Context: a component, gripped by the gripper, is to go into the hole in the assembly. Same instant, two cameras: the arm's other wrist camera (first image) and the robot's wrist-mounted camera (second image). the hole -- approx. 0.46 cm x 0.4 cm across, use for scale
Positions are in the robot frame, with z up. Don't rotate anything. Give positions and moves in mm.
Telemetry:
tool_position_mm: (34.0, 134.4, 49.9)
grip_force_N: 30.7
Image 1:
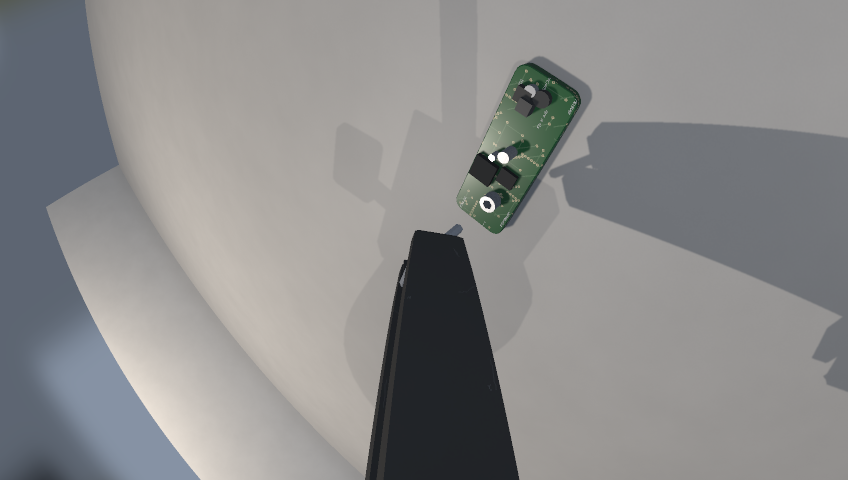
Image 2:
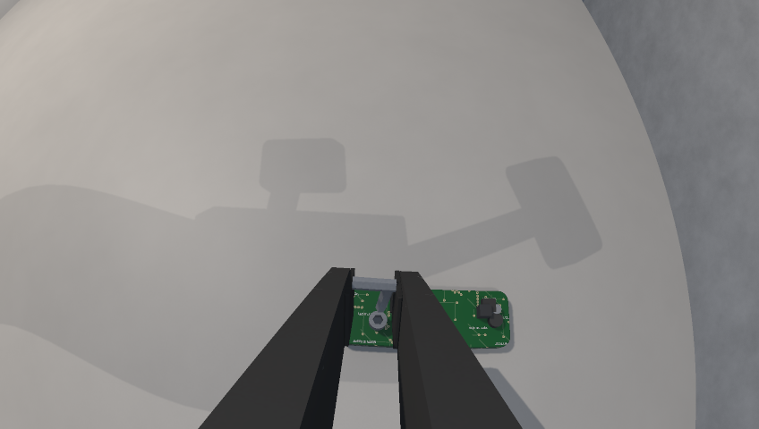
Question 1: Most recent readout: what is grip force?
30.7 N
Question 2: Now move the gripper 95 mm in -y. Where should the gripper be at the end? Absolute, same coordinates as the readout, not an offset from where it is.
(34.0, 39.4, 49.9)
